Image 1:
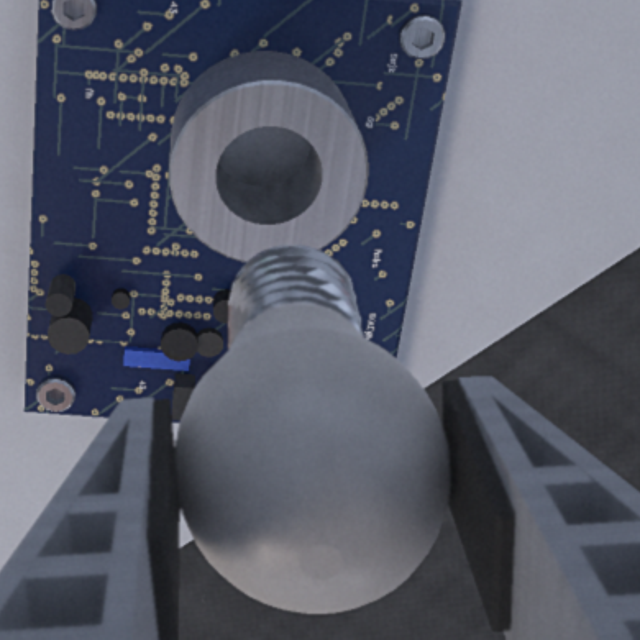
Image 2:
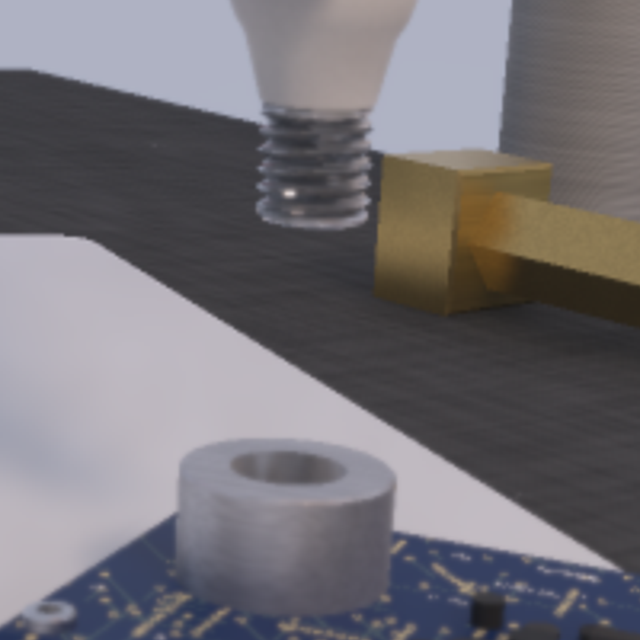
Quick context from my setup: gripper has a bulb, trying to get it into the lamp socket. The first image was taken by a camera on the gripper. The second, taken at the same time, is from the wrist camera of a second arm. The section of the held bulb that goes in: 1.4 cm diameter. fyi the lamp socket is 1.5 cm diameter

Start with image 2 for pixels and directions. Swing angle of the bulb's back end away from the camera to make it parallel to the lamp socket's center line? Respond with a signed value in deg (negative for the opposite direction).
2
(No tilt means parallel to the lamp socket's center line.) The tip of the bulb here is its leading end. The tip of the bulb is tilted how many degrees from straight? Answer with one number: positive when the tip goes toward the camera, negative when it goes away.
-2°
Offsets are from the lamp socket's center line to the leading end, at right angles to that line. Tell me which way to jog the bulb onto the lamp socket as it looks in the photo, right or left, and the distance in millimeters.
Left, 1.1 millimeters
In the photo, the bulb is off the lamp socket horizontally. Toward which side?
The right side
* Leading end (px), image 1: (291, 297)
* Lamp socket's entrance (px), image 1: (268, 176)
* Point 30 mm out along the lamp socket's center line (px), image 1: (288, 279)
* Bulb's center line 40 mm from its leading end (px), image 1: (320, 560)
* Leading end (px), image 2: (312, 217)
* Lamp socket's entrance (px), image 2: (288, 467)
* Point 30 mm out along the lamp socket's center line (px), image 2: (302, 233)
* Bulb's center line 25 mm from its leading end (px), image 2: (321, 5)
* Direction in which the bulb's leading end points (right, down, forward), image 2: [-0.06, 0.92, 0.38]
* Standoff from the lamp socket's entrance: 32.1 mm
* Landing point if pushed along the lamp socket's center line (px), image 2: (297, 468)
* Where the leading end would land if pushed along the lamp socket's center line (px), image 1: (269, 183)
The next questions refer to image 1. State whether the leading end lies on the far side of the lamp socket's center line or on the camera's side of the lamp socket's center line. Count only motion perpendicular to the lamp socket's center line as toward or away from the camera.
Far side
